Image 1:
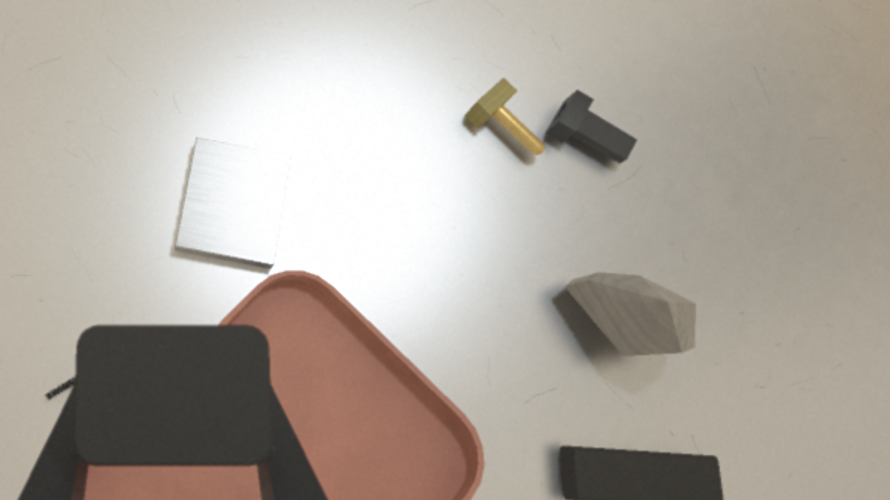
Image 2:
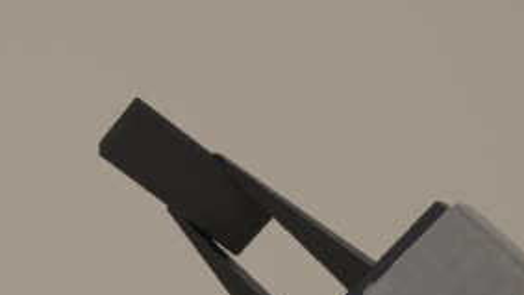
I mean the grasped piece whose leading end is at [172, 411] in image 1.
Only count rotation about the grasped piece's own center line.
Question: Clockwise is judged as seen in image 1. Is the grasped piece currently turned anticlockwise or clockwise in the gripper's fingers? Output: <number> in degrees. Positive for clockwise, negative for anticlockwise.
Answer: 0.0
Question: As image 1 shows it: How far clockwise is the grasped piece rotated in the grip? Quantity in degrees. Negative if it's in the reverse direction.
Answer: 0.0
